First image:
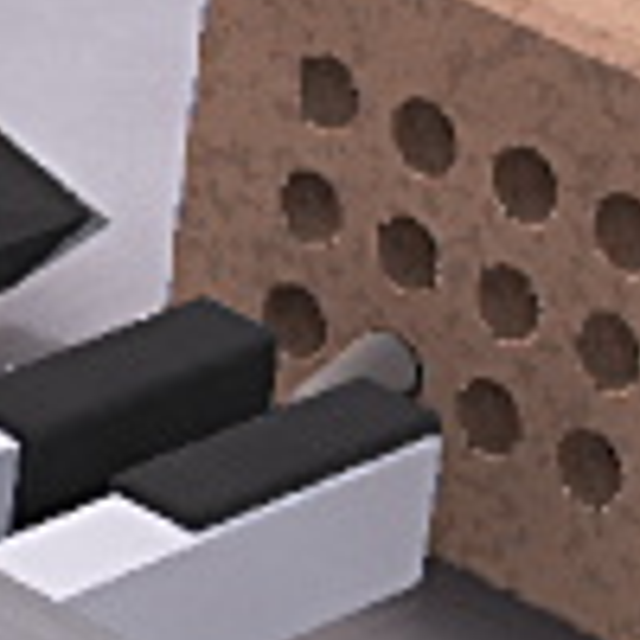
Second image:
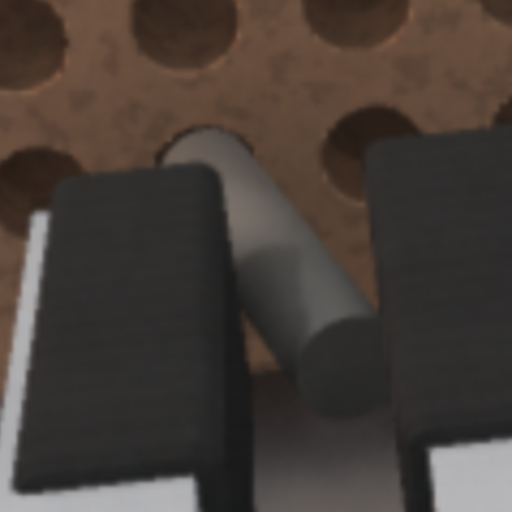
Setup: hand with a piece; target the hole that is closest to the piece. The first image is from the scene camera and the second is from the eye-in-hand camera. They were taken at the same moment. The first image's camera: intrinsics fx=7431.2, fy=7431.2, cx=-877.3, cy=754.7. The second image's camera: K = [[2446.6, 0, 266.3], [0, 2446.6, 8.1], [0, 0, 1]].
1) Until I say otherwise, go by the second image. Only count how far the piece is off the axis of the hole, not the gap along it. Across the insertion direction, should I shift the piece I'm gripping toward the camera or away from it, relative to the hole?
I should shift it away from the camera.

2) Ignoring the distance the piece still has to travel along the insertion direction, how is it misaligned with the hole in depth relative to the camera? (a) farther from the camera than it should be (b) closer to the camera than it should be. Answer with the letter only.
b

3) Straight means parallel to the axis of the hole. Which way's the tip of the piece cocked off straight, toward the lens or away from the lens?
Away

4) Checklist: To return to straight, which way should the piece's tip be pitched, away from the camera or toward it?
The tip should be pitched 4° toward the camera.

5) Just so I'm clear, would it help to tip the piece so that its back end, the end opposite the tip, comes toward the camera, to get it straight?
No

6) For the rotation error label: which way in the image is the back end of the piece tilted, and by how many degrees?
Right, 16°
